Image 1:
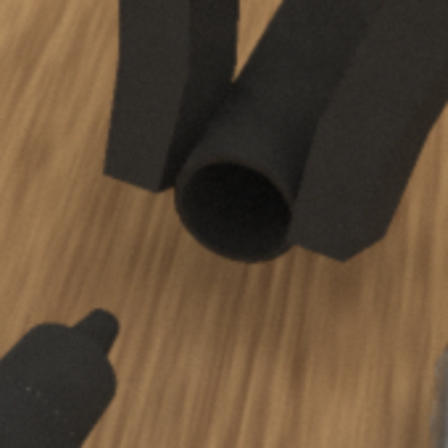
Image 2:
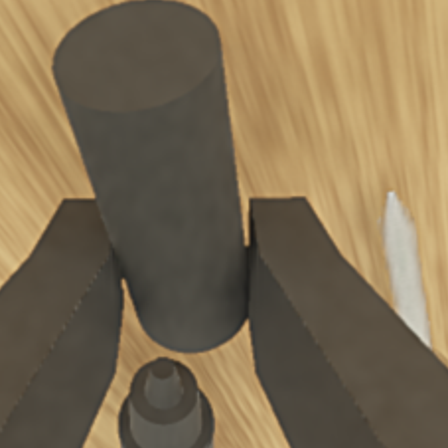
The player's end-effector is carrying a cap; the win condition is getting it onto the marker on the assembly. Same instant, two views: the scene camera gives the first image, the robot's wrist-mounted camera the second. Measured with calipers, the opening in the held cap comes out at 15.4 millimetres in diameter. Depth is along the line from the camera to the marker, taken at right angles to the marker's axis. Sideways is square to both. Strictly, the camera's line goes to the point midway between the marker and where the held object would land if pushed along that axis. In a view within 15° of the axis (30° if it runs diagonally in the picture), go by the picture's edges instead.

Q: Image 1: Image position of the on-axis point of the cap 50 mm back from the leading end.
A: [337, 21]

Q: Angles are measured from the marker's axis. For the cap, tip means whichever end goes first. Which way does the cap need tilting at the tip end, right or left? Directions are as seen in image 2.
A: Left

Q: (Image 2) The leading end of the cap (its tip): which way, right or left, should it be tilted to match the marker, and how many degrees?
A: Left, 7°

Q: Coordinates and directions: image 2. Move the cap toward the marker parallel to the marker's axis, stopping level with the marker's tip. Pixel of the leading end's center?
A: [193, 378]

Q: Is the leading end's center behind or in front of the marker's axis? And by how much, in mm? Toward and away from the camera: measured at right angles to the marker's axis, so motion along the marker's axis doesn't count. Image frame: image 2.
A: In front, 2.3 mm

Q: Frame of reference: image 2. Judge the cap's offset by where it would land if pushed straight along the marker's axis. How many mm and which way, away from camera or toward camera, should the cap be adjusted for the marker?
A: 2.3 mm away from the camera.

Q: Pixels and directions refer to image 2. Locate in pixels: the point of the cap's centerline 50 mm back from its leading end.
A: [135, 51]

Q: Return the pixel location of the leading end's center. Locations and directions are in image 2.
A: [193, 300]

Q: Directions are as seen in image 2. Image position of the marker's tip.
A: [162, 367]

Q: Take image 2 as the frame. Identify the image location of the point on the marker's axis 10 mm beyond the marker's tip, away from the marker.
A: [160, 340]

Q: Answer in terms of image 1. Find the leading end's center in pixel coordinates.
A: [236, 210]

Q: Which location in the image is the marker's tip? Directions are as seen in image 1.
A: [104, 323]

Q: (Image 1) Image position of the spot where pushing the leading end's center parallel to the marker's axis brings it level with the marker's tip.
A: [145, 325]

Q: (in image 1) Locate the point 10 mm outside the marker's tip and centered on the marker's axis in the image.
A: [141, 278]
